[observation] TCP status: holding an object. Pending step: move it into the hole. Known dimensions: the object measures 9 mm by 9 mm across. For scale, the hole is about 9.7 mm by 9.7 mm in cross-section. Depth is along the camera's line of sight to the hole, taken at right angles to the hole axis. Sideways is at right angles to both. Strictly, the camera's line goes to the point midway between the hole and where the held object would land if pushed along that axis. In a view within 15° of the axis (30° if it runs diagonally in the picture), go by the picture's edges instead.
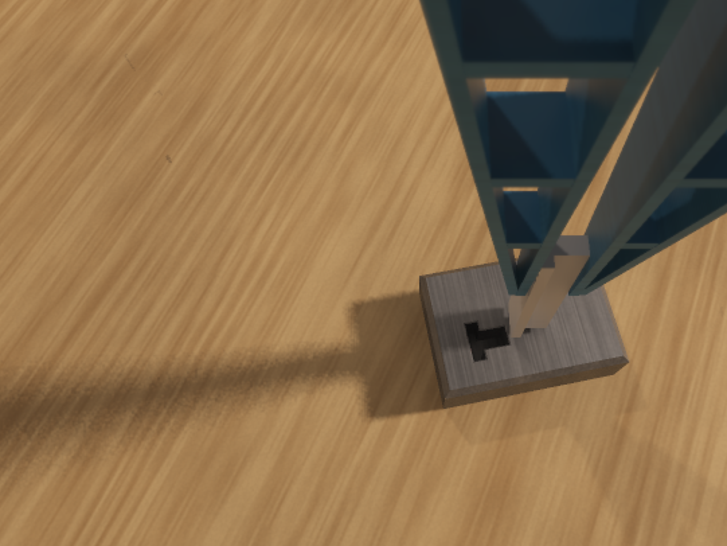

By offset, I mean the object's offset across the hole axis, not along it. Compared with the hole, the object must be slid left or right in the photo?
Left
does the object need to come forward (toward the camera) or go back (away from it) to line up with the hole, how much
forward, 7.7 mm
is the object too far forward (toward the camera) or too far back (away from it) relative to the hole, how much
too far back, 7.7 mm
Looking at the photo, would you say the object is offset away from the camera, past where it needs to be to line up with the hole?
Yes
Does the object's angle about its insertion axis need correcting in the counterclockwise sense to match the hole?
Yes.
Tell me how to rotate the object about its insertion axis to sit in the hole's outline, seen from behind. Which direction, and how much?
Counterclockwise, 11 degrees
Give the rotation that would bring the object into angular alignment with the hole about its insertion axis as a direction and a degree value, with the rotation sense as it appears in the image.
anticlockwise 11 deg
